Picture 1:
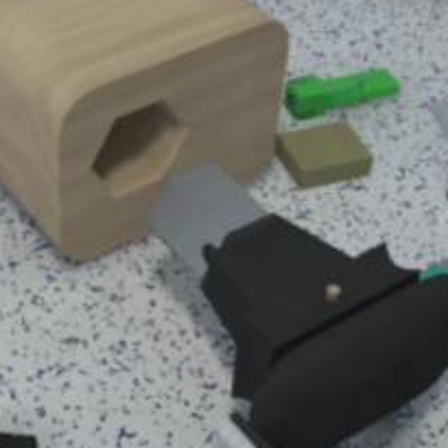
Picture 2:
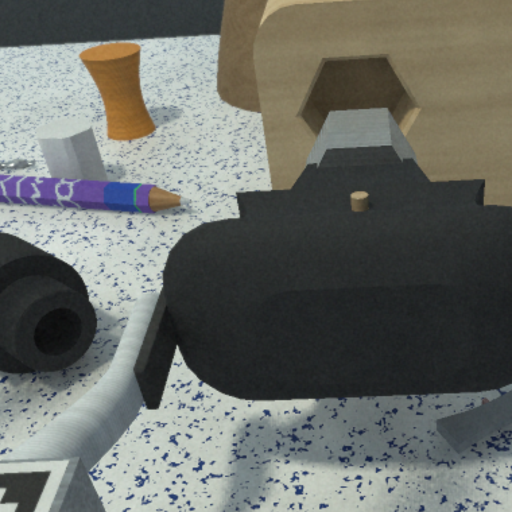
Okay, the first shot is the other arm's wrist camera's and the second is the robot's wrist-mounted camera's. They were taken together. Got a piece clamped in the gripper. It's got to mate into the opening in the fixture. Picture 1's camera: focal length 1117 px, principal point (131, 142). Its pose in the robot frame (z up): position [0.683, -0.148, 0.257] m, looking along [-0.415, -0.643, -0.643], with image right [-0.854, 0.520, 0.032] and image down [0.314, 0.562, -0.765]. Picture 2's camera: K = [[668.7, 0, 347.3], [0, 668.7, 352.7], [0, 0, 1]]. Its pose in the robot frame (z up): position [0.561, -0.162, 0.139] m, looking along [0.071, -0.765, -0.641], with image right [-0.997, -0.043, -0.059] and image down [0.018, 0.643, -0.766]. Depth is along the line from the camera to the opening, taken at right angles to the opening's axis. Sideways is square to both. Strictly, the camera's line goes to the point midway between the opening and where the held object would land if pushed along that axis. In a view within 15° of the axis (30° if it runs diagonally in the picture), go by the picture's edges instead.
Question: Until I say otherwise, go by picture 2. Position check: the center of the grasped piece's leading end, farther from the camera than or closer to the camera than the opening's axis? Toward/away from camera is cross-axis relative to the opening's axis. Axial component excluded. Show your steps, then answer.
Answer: Picture 2: leading end at (360, 155), opening at (358, 112)
Picture 1: leading end at (186, 201), opening at (140, 149)
Let g be the gap along the axis, d the offset away from picture 2's camera, and s the offset to the right in picture 2
s ≈ -0.1 mm
In picture 2 it looks 8.8 mm out along the axis: 0.34 g + 0.94 d = 8.8
In picture 1 it looks 16.3 mm out along the axis: 0.79 g + 0.51 d + 0.34 s = 16.3
Solving: g = 19.1 mm, d = 2.5 mm
So: Farther
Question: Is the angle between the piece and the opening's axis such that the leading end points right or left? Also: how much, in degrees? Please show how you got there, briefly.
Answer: Leading end at (360, 155)
50 mm back along its center line: (363, 274)
If it were straight, that would be at (369, 282)
The difference has a component of 5.2 px left
At about 6.19 px/mm, that's 5.2 / 6.19 = 0.8 mm
Its tail end leans asin(0.8 / 50) = 1° that way, so its leading end points right
So: Right, 1 degree
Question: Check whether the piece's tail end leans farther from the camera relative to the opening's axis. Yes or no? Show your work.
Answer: Leading end at (360, 155)
50 mm back along its center line: (363, 274)
If it were straight, that would be at (369, 282)
The difference has a component of 8.7 px closer to the camera
At about 5.19 px/mm, that's 8.7 / 5.19 = 1.7 mm
Its tail end leans asin(1.7 / 50) = 2° that way, so its leading end points farther from the camera
So: No
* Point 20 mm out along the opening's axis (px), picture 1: (189, 196)
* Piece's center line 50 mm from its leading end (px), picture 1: (328, 337)
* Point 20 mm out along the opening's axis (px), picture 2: (360, 146)
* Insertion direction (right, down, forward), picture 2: [-0.01, -0.64, 0.77]
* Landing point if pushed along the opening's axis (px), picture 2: (358, 122)
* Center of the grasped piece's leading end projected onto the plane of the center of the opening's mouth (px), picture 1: (139, 156)
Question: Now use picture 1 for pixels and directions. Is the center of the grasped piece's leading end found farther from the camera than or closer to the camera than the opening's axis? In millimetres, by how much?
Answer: Farther, 1.9 mm
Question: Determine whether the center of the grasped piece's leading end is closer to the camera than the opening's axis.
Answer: No
